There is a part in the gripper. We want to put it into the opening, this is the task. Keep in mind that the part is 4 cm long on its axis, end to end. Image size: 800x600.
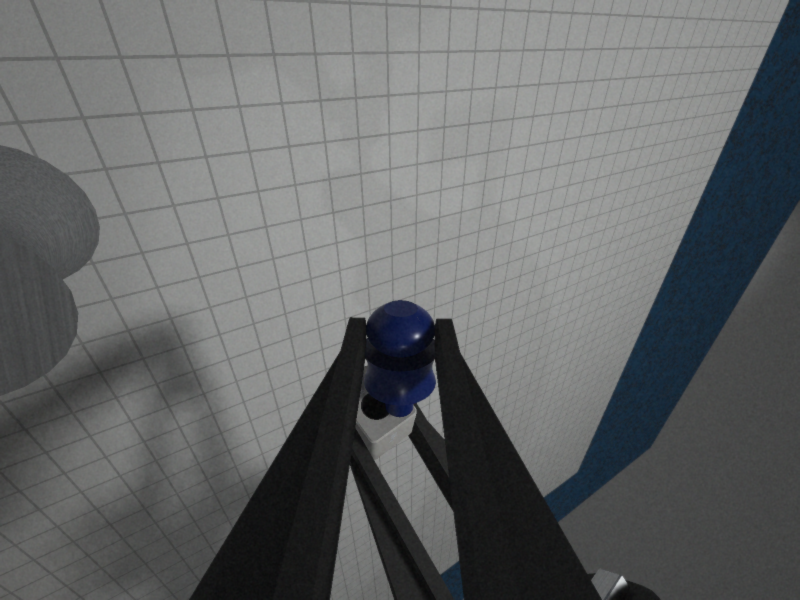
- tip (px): [399, 407]
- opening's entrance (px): [376, 405]
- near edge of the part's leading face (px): [398, 417]
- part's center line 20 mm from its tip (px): [400, 362]
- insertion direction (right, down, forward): [-0.08, 0.69, 0.72]
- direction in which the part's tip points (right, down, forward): [-0.01, 0.89, 0.46]
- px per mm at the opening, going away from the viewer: 2.6
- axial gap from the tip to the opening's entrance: 1.7 mm
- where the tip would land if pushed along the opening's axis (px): [399, 409]

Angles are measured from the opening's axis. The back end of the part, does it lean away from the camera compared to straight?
Yes

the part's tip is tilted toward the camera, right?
yes

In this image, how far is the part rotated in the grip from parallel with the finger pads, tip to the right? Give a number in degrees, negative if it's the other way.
0

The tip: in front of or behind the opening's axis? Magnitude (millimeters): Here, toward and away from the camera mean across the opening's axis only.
in front, 0.6 mm

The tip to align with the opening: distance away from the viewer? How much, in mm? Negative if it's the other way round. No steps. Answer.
0.6

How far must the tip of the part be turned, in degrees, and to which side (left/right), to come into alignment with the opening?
6 degrees, left

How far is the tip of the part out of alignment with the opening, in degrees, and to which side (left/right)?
6 degrees, right
